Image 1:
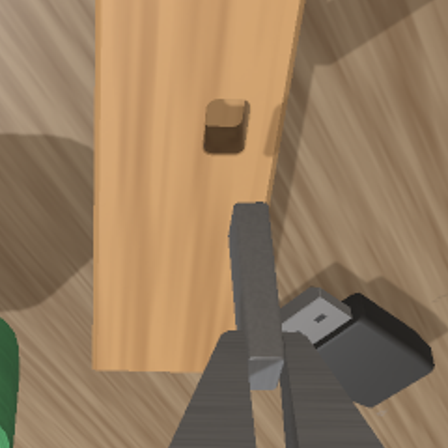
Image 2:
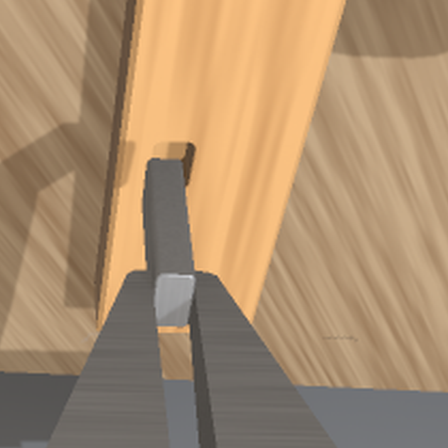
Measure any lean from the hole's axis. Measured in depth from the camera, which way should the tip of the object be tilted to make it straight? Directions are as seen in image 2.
Toward the camera

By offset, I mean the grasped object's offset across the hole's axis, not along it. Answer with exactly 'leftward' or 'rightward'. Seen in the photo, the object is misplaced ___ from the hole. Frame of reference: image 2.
leftward

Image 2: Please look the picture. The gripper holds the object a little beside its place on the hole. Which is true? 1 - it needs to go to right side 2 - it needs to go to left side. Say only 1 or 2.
1

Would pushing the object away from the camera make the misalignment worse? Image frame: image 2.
No

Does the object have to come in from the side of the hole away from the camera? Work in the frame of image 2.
No
